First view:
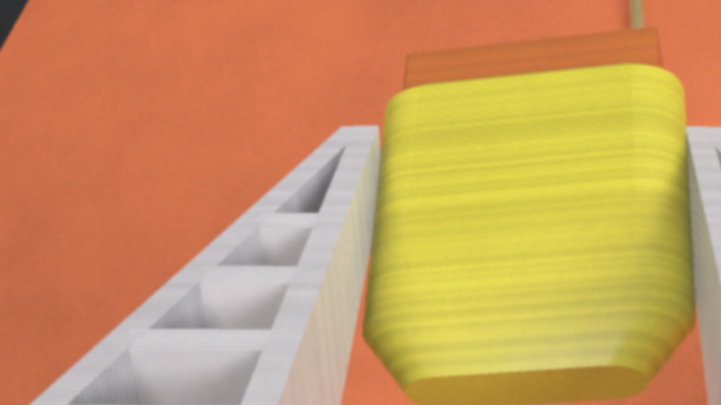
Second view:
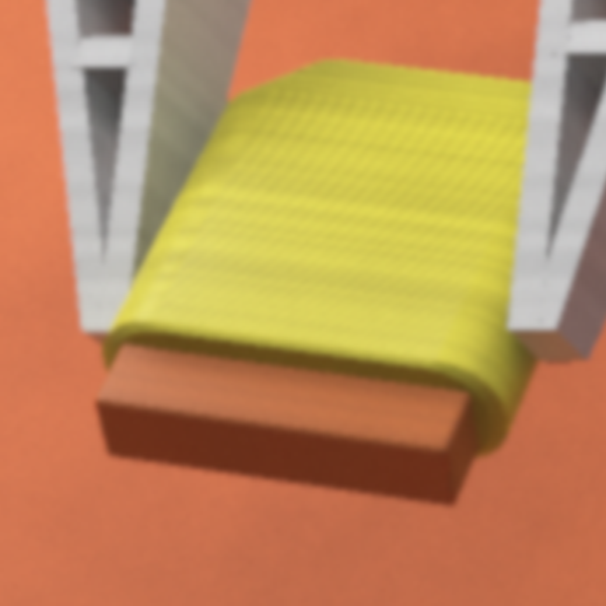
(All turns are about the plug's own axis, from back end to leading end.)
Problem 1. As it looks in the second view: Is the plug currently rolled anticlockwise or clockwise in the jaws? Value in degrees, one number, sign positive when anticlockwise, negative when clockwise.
-10
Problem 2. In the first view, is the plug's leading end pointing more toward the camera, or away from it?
Away
